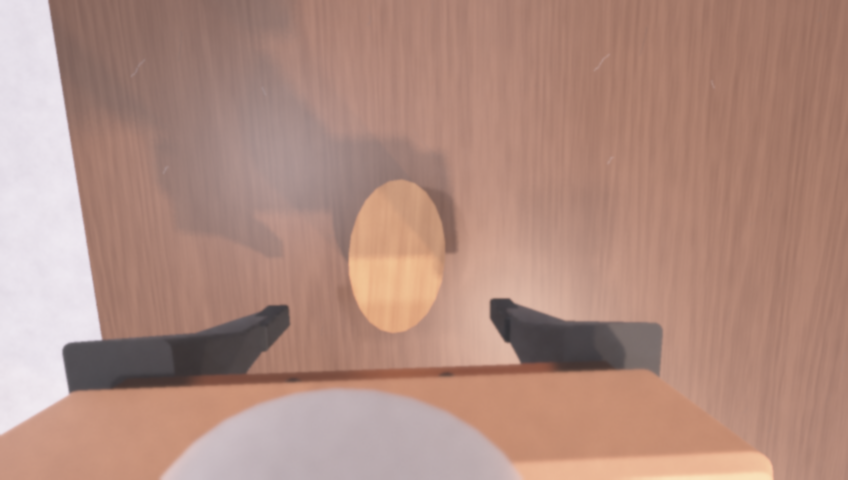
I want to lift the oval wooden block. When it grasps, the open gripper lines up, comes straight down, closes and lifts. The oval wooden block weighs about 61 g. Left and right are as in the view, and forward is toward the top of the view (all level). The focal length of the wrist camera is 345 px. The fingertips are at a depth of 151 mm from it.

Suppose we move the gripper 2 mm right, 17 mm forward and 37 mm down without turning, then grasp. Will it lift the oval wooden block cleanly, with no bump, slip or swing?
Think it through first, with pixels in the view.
Open fingertips: (317, 260) and (479, 256)
Their height above the table: 13 mm
Way in: clear.
The fingers overlap it by 31 mm from their tips.
Width at the pads: 42 mm
Once gripped, the pads press on it about 5° from head-on.
Weight: about 61 g
Center of mass: (398, 250), 6 mm horizontally from the middle of where it's gripped
The pads can hold that.
Answer: Yes
